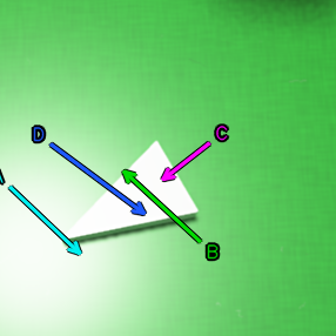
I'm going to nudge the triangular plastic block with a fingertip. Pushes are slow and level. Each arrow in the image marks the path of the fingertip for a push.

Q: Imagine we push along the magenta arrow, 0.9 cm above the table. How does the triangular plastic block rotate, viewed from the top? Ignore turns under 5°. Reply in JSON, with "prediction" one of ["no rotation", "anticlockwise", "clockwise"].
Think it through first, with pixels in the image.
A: The push goes from (208, 143) to (163, 178).
In the image, it goes mostly left.
The center of mass is at (138, 199).
The push's line passes through the center of mass.
Pushing left, through the center of mass, slides it with almost no turn.
Answer: {"prediction": "no rotation"}
